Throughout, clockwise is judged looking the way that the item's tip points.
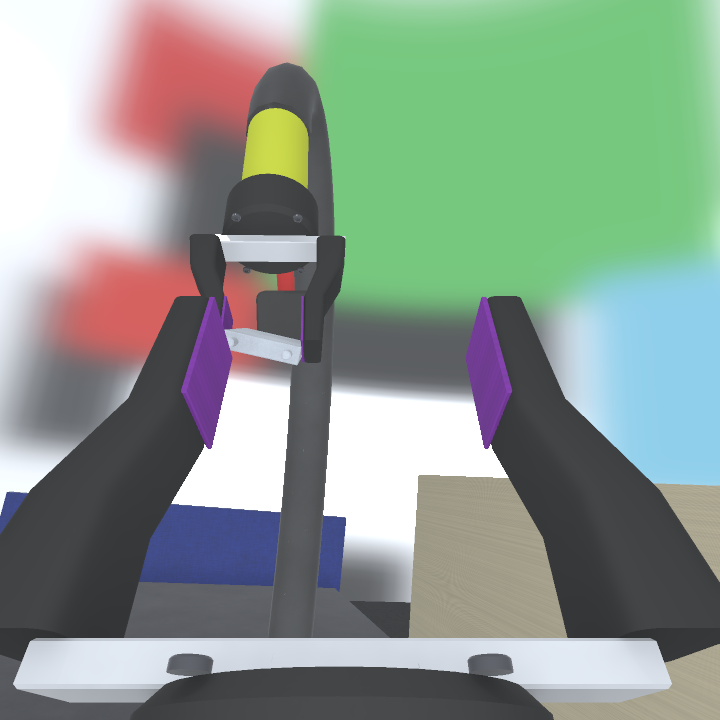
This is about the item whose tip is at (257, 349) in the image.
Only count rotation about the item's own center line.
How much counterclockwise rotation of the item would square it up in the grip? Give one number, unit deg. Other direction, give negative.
-13

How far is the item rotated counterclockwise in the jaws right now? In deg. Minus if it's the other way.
+13
